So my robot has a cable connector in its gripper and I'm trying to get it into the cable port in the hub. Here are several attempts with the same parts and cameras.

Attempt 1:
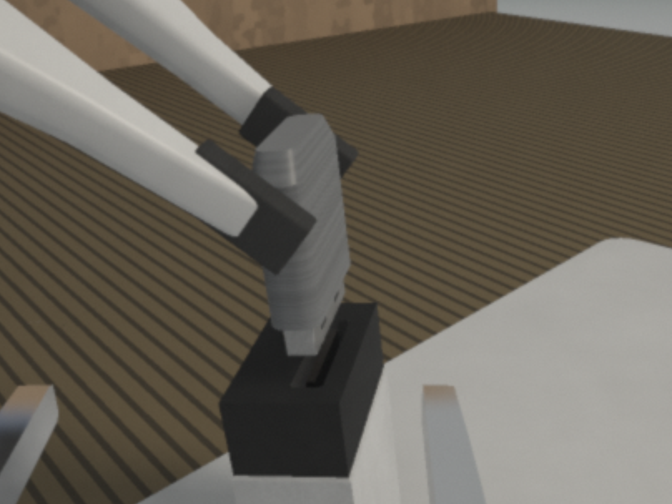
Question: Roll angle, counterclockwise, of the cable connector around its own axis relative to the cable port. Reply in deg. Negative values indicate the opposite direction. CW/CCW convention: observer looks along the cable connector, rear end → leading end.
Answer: 0
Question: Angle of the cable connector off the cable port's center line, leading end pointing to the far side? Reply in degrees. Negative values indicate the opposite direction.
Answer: 0
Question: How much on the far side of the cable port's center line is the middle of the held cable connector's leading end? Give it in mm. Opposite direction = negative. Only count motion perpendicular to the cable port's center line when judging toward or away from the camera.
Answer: 0.0
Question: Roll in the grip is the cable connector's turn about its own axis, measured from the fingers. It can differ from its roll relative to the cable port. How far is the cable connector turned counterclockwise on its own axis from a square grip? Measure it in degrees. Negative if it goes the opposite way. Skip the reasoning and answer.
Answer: 0

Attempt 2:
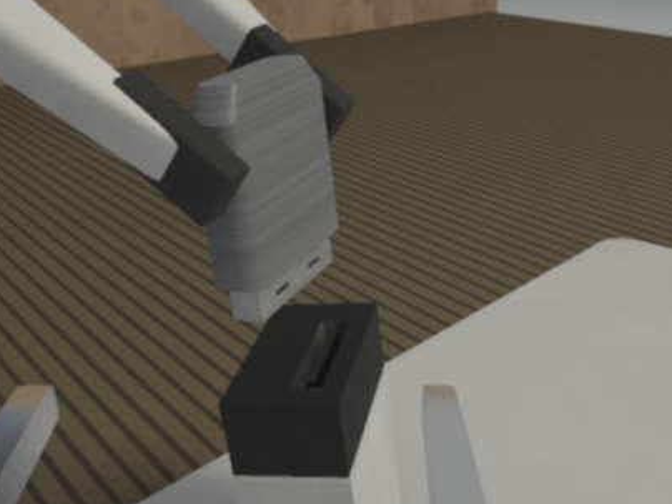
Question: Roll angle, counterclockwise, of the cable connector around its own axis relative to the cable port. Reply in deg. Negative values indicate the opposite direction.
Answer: -13
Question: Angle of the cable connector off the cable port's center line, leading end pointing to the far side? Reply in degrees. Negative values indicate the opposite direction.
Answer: -1
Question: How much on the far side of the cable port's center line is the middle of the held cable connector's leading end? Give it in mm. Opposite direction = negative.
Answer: -15.6
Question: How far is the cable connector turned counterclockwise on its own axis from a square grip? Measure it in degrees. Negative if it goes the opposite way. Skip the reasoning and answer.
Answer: 0

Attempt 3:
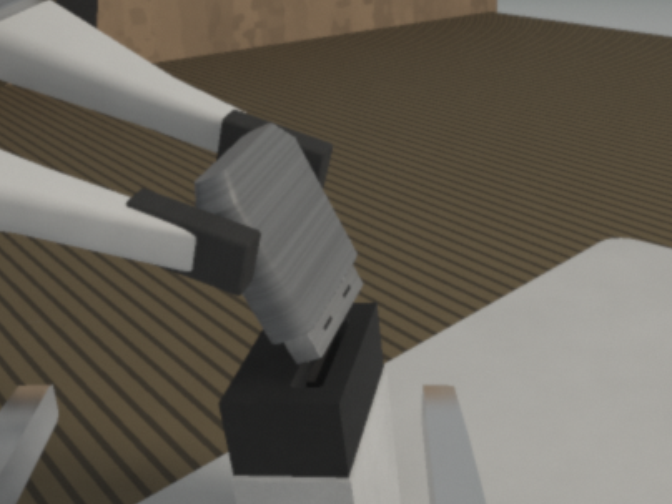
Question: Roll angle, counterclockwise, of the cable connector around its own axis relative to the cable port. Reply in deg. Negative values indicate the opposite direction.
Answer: -8
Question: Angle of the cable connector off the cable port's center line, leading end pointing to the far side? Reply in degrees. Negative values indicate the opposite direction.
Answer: -3
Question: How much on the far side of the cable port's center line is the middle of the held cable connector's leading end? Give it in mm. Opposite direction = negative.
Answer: -0.7
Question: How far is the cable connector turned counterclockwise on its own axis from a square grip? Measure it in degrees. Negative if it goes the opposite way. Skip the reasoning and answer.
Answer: 0

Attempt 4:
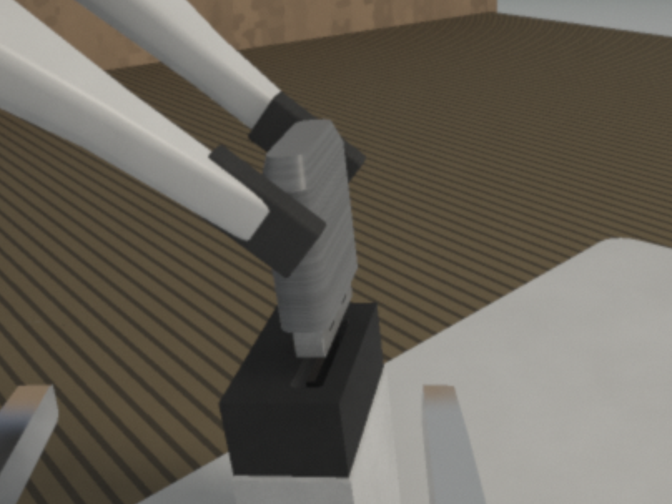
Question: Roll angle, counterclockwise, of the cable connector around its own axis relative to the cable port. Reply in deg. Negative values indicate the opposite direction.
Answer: 0
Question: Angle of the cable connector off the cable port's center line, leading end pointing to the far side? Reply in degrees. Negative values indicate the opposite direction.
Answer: 0
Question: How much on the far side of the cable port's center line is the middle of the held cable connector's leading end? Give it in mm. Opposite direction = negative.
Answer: 2.5
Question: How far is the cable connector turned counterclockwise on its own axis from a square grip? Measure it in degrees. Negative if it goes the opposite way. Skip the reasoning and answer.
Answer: 0

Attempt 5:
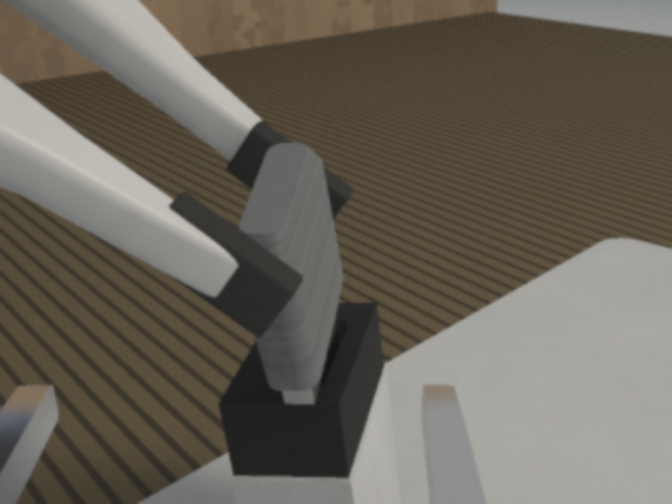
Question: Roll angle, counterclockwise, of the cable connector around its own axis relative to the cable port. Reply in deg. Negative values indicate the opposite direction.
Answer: 0
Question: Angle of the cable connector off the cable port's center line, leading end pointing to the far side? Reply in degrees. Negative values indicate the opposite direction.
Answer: 17
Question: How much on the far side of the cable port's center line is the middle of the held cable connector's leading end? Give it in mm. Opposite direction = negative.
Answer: -8.7
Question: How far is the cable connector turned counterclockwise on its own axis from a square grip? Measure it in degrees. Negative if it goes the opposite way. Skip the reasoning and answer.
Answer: 0

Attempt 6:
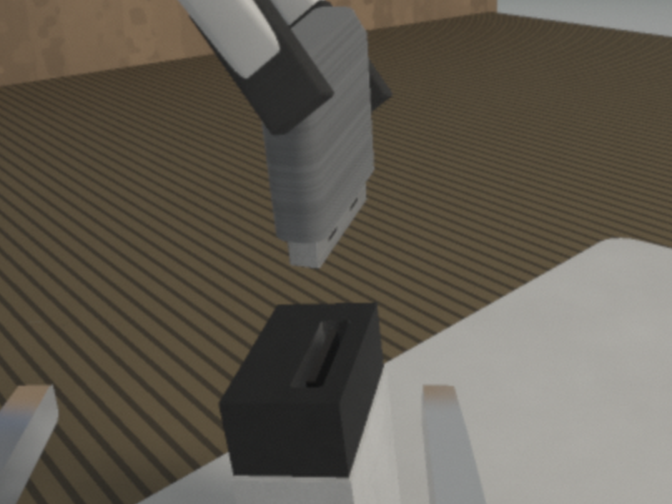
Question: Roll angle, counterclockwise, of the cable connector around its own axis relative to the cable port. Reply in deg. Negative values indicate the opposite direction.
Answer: -9
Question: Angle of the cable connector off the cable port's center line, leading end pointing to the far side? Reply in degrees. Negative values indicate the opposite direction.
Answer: 9
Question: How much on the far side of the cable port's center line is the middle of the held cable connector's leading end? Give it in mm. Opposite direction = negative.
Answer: 2.3
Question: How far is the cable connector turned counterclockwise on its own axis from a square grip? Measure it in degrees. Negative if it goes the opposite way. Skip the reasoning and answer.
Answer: -4

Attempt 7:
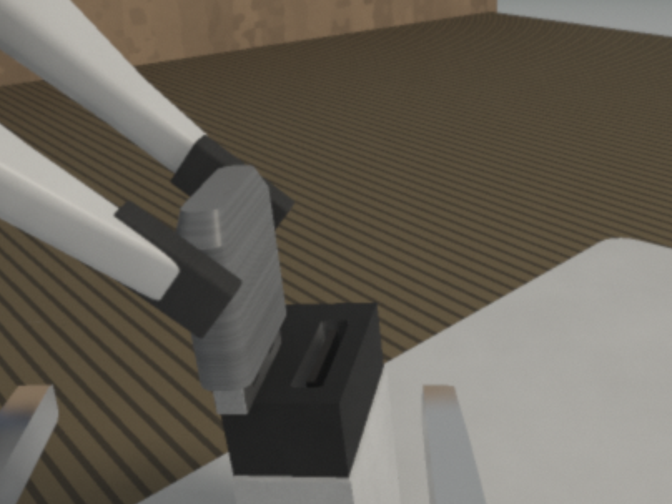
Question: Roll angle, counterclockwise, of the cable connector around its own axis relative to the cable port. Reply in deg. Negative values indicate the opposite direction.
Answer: 1
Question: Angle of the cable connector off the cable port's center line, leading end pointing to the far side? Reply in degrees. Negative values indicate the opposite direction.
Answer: 1
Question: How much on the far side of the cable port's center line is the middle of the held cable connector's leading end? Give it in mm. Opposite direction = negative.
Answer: -7.3
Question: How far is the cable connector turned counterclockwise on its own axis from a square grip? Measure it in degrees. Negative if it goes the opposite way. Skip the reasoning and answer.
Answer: 0
